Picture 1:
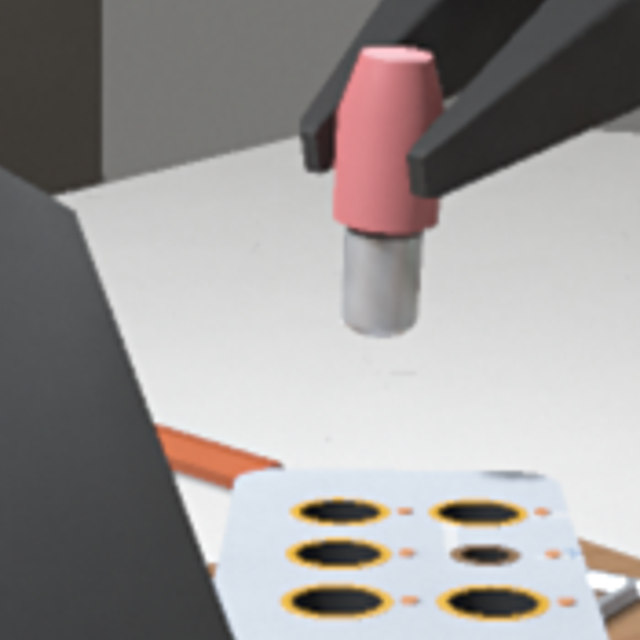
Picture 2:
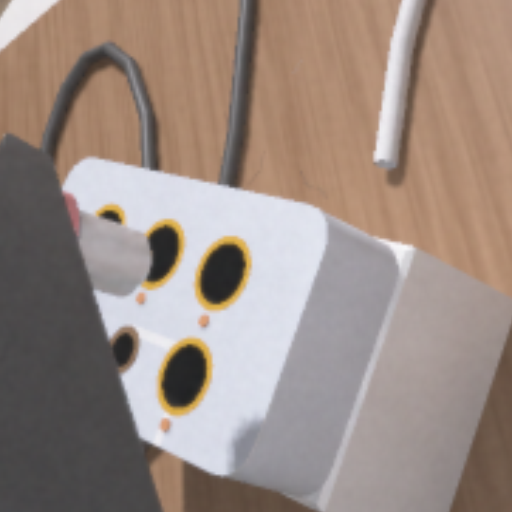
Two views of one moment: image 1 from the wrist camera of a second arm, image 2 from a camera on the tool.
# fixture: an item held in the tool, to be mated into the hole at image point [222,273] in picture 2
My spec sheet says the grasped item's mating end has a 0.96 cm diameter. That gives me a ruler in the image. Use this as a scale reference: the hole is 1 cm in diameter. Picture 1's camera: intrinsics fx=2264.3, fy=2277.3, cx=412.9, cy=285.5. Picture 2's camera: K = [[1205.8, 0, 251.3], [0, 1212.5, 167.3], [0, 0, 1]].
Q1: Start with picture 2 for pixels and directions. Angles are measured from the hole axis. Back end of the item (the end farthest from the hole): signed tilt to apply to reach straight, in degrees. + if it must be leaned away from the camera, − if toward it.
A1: -5°
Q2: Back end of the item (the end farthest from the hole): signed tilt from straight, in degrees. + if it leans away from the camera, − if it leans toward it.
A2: 5°
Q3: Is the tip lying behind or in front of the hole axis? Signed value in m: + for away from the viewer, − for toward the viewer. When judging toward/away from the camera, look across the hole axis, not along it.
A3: -0.0071
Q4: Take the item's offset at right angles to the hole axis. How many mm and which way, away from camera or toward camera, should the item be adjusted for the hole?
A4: 7.1 mm away from the camera.
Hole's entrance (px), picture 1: x=340, y=511
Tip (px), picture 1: x=377, y=329
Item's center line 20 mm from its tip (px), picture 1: x=388, y=170
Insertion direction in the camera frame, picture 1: [-0.02, 0.98, 0.19]
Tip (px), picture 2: x=137, y=266
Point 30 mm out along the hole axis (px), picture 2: x=73, y=209
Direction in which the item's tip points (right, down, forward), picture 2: [0.76, 0.31, 0.57]
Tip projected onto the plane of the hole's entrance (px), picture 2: x=240, y=309
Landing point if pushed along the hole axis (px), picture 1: x=375, y=496
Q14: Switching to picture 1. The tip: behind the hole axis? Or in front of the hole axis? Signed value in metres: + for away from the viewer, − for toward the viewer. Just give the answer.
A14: 0.0068
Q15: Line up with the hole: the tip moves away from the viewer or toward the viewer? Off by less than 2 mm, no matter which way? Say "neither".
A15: Toward
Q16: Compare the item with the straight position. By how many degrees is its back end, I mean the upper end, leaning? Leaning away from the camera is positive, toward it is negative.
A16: -6°
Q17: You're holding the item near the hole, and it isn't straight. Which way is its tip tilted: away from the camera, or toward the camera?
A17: away
